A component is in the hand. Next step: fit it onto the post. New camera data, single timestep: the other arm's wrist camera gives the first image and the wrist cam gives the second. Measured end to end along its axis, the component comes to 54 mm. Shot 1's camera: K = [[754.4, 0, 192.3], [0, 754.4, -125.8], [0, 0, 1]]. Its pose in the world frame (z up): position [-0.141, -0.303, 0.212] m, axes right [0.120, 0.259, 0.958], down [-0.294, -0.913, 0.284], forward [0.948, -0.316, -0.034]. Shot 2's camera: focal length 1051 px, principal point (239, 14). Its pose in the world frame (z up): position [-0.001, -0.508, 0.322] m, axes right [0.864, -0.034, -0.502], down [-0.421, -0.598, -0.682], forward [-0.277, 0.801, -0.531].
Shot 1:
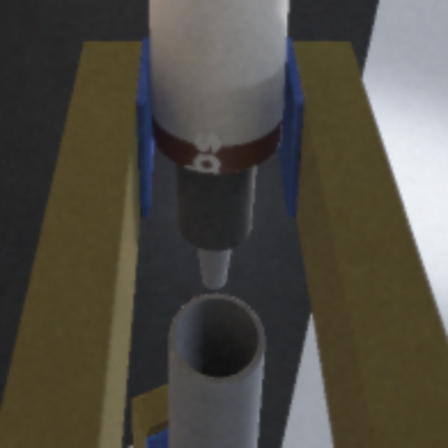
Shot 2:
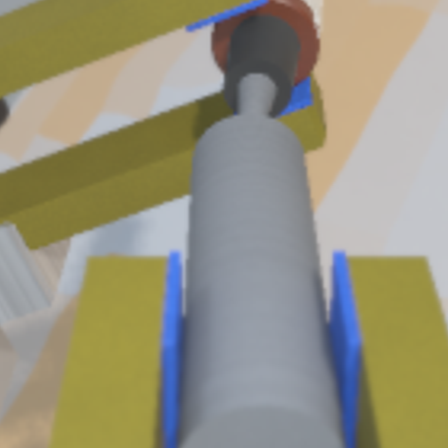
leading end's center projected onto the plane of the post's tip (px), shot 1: (218, 274)
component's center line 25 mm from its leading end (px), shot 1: (213, 432)
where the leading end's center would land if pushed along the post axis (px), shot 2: (256, 118)
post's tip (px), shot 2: (251, 124)
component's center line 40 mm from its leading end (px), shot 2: (257, 364)
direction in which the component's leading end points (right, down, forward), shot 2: [-0.01, -0.37, 0.93]
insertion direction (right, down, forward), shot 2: [0.10, -0.40, 0.91]
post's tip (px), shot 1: (214, 279)

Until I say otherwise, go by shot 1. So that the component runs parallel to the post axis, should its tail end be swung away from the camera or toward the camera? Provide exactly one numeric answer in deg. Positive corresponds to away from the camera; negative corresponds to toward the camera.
-7
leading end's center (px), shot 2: (248, 163)
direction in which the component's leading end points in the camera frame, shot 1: [0.01, -0.91, -0.40]

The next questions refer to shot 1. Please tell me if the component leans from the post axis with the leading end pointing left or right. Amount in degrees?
right, 1°
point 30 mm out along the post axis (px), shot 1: (211, 424)
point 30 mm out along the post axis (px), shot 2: (230, 248)
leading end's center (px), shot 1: (217, 336)
